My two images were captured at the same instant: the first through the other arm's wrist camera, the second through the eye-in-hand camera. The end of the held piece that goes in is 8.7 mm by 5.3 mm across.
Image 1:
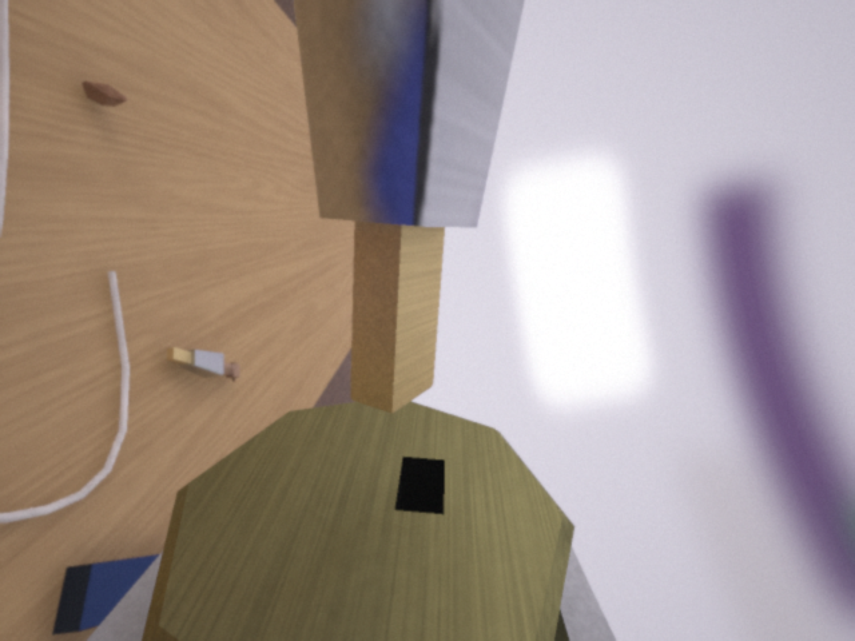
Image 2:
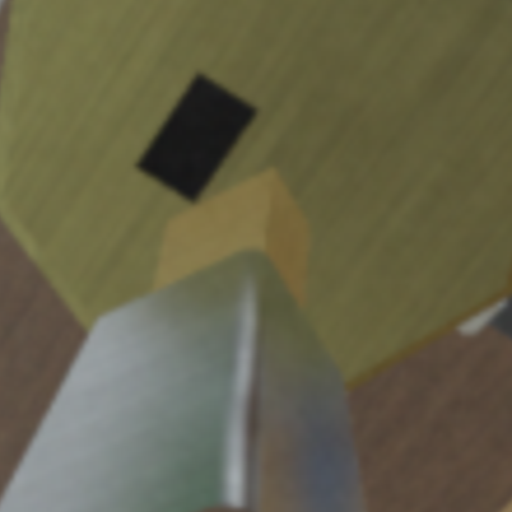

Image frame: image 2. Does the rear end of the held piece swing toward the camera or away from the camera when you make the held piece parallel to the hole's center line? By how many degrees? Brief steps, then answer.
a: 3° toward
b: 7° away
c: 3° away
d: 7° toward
Tip at (239, 221)
30 mm back along its center line: (203, 457)
If it were straight, that would be at (243, 403)
The difference has a component of 56.5 px away from the camera
At about 15.39 px/mm, that's 56.5 / 15.39 = 3.7 mm
Its rear end leans asin(3.7 / 30) = 7° that way, so its tip points toward the camera
Answer: d

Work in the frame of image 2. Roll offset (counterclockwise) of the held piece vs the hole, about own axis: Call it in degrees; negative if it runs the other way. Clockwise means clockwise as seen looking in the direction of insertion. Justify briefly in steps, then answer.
Across its tip, its midline runs from (189, 245) to (290, 196)
Matched to the hole, that would run from (207, 262) to (272, 178)
So it's rolled about 27° clockwise
Answer: -27

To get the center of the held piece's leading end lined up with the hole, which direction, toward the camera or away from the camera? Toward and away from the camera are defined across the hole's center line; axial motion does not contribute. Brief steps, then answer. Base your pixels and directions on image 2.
Image 2: tip at (239, 221), hole at (196, 139)
Image 1: tip at (393, 393), hole at (421, 483)
Let g be the gap along the axis, d the offset away from image 2's camera, and s the offset to the right in image 2
s ≈ 3.2 mm
In image 2 it looks 5.7 mm out along the axis: 0.31 g + 0.95 d - 0.03 s = 5.7
In image 1 it looks 9.0 mm out along the axis: 0.73 g + 0.58 d - 0.37 s = 9.0
Solving: g = 12.3 mm, d = 2.1 mm
Answer: Toward

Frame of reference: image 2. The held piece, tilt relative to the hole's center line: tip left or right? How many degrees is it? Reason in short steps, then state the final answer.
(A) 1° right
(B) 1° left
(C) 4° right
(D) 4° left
Tip at (239, 221)
30 mm back along its center line: (203, 457)
If it were straight, that would be at (243, 403)
The difference has a component of 39.9 px left
At about 17.24 px/mm, that's 39.9 / 17.24 = 2.3 mm
Its rear end leans asin(2.3 / 30) = 4° that way, so its tip points right
Answer: C
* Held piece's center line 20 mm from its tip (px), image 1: (403, 208)
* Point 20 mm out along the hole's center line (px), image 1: (432, 334)
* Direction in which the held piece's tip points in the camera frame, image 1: [-0.07, 0.97, 0.24]
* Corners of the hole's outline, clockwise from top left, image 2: (198, 70), (260, 110), (194, 205), (133, 167)
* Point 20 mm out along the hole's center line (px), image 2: (192, 231)
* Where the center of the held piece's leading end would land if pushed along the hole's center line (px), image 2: (238, 164)
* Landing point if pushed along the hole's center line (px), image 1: (390, 480)
